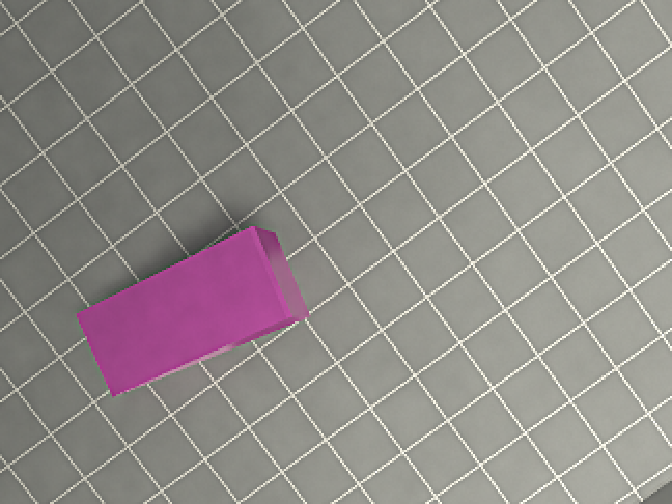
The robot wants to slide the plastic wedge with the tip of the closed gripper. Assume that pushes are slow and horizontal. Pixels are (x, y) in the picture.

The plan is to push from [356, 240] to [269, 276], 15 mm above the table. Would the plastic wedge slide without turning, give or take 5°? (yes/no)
yes
